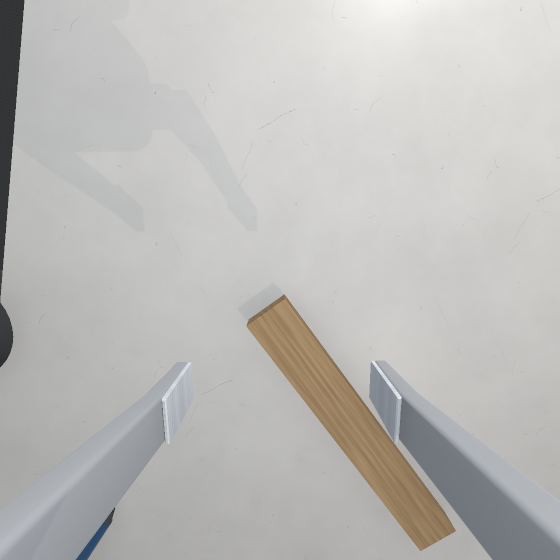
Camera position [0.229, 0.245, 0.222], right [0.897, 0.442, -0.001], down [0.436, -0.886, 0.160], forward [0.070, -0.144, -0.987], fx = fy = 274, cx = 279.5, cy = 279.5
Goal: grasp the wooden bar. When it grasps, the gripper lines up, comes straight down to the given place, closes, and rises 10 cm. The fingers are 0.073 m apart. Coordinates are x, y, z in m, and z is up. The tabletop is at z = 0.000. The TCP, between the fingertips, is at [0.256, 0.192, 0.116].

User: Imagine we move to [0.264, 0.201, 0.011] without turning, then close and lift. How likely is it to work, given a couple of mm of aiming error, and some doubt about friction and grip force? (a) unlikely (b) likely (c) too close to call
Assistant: a

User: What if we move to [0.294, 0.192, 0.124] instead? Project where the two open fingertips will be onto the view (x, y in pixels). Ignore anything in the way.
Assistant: [275, 430] and [460, 428]

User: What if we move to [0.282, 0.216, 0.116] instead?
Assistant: [274, 358] and [453, 356]

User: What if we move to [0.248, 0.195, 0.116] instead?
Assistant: [177, 366] and [355, 364]

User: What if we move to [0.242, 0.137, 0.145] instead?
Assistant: [63, 545] and [280, 543]
